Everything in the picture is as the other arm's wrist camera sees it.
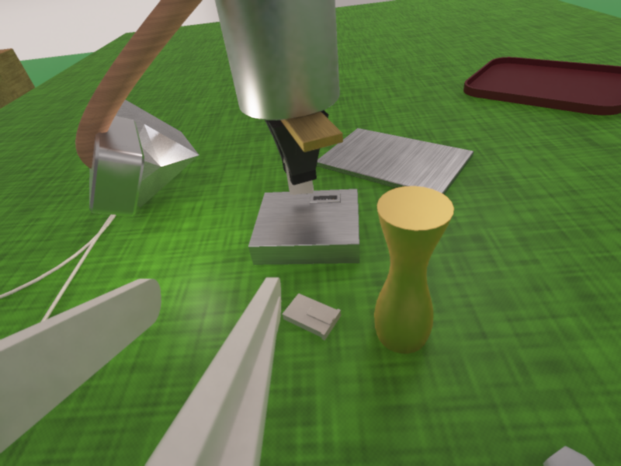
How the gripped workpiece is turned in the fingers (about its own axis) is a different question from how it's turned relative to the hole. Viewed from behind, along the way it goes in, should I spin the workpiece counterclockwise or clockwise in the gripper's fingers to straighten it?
counterclockwise
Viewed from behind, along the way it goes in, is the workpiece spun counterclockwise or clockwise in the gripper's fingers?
clockwise
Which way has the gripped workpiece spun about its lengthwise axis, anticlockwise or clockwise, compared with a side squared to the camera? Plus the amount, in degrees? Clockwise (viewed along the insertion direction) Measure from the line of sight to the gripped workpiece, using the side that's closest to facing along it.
clockwise, 7°
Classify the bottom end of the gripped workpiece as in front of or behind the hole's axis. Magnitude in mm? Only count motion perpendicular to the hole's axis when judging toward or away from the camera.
behind, 2 mm
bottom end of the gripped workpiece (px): (301, 192)
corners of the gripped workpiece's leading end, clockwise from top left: (290, 191), (313, 189), (313, 193), (290, 194)
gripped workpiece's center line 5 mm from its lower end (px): (301, 186)
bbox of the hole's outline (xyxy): [313, 195, 337, 200]
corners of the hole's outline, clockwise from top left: (313, 196), (337, 195), (337, 199), (313, 200)
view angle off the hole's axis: 55°
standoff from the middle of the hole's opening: 6 mm
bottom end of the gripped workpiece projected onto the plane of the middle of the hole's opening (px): (302, 199)
